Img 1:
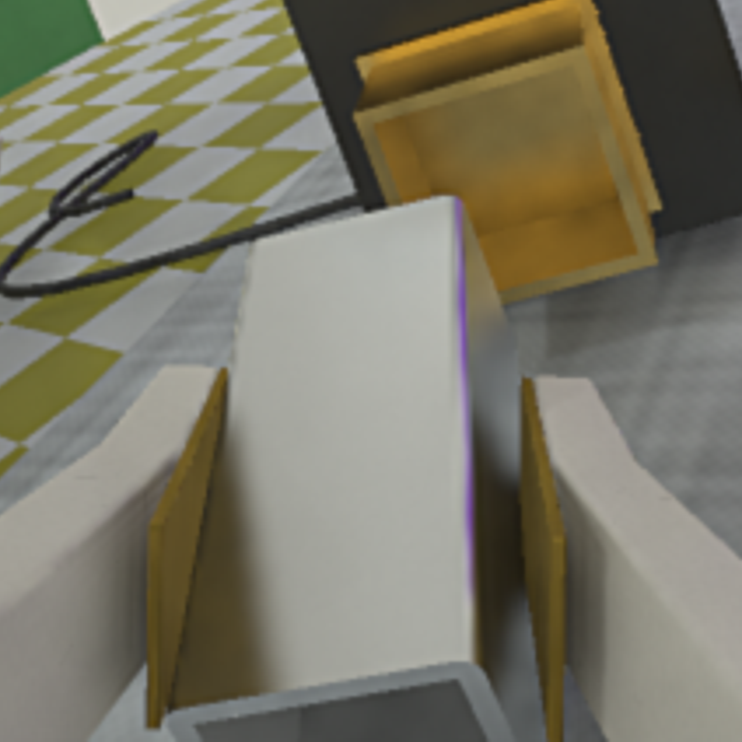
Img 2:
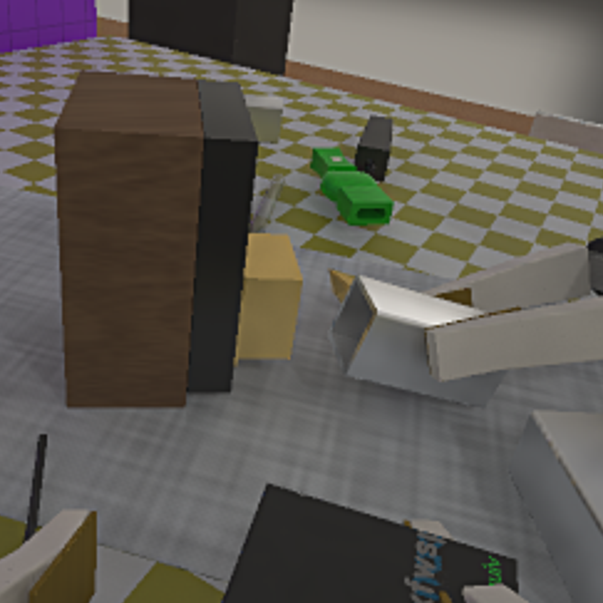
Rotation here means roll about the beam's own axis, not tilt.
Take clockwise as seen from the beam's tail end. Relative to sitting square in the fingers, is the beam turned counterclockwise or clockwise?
counterclockwise

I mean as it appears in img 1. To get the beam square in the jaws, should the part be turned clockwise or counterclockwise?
clockwise

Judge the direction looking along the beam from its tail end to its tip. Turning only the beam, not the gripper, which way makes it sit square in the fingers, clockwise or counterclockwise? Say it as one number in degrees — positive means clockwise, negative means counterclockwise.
18

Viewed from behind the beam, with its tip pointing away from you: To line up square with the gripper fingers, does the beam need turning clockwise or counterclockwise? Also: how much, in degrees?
clockwise, 18 deg
